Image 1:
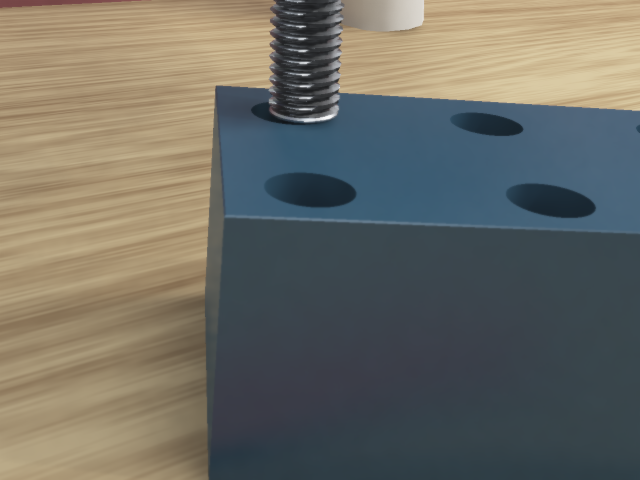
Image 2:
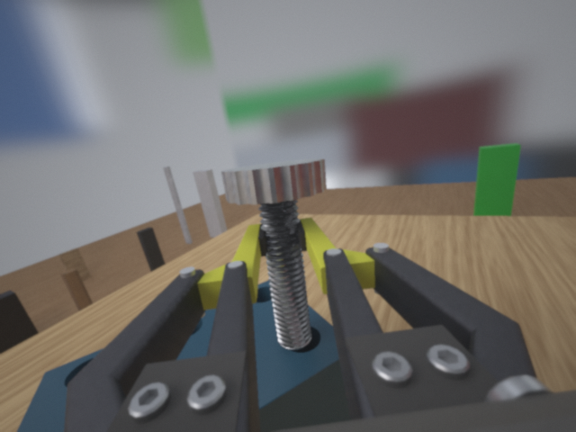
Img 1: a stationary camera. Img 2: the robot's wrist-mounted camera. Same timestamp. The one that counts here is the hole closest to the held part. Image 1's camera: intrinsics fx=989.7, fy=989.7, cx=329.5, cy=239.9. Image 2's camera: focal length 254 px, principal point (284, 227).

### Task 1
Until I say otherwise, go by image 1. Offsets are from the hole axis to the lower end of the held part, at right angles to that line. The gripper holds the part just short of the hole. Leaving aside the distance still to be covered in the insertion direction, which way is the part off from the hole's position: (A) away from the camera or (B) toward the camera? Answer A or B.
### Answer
B

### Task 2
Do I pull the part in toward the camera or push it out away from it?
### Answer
Push it out away from the camera, 1.7 mm.

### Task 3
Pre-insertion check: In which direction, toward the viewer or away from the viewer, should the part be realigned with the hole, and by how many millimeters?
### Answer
Away from the viewer, 1.7 mm

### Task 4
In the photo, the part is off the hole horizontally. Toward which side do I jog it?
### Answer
The left side

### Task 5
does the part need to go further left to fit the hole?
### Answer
yes

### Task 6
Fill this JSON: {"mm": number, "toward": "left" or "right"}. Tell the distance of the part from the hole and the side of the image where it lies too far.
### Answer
{"mm": 4.1, "toward": "right"}

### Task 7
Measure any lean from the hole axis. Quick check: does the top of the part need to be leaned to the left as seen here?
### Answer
No.

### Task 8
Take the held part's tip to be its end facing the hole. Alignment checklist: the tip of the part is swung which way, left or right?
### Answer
right

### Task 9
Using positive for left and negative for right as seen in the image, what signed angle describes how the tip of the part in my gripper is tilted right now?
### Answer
-3.1°
